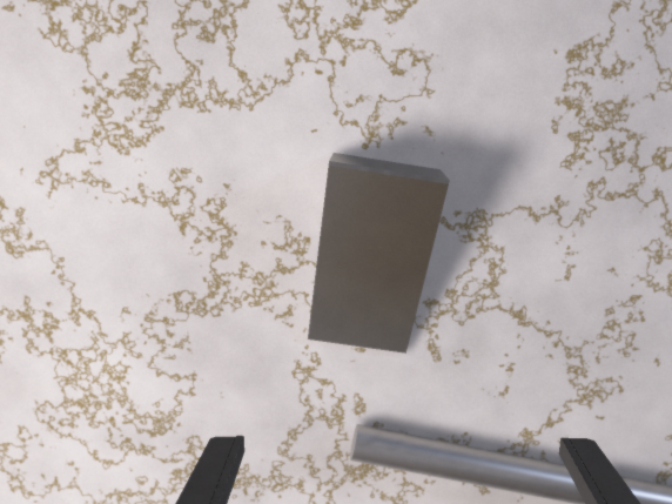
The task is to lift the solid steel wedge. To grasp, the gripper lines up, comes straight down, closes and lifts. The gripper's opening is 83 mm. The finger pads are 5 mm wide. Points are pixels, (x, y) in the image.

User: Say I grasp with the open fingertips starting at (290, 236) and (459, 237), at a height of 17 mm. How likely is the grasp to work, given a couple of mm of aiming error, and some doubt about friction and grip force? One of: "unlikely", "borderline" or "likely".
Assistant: likely
